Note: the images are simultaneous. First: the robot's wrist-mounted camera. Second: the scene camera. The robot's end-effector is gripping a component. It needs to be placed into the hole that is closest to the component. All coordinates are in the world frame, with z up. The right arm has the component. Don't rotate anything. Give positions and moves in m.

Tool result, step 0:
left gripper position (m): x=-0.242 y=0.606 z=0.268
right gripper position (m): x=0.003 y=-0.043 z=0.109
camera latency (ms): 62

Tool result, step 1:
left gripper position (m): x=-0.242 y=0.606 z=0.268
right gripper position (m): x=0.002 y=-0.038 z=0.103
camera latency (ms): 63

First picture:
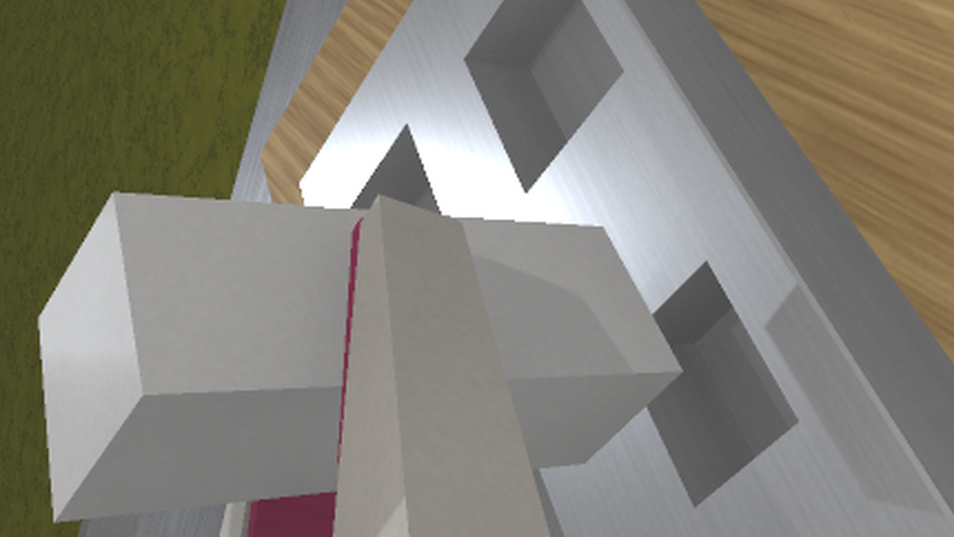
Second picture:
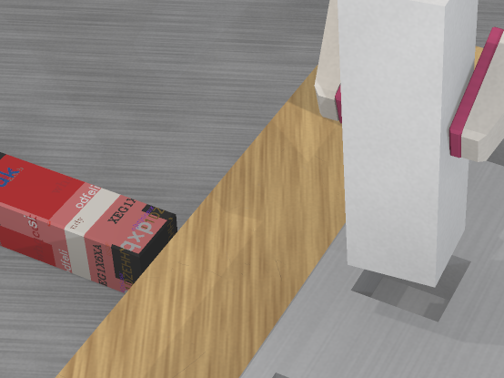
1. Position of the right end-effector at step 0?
x=0.003 y=-0.043 z=0.109

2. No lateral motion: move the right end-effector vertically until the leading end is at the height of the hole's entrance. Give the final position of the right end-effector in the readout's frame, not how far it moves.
x=0.002 y=-0.038 z=0.089

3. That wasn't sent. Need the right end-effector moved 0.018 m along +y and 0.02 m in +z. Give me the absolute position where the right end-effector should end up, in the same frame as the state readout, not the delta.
x=0.002 y=-0.020 z=0.123
